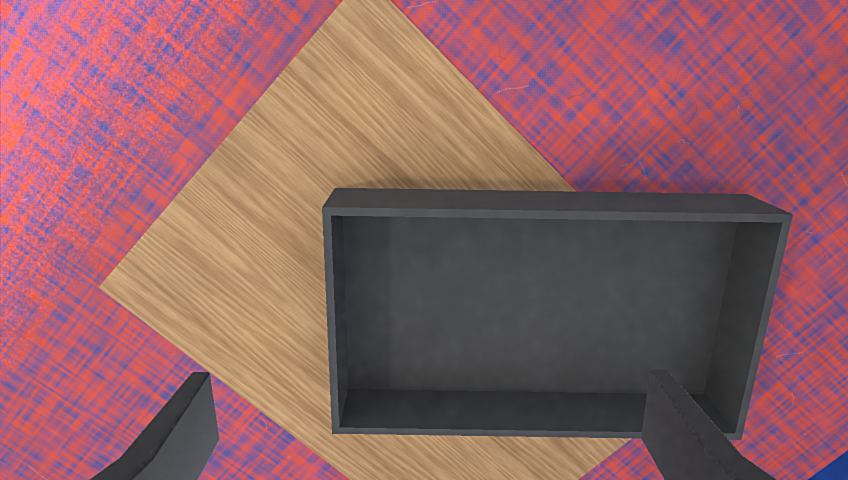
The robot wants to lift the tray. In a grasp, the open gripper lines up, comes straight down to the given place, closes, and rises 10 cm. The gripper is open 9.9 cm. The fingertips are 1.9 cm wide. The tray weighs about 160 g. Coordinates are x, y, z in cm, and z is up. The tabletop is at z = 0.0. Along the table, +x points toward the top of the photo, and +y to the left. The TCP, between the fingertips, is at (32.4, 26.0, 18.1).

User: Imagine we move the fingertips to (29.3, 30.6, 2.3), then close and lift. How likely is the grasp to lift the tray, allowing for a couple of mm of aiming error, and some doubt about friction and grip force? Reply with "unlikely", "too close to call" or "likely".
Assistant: likely

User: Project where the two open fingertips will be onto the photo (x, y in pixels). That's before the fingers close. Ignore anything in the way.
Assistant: (241, 275) and (434, 273)
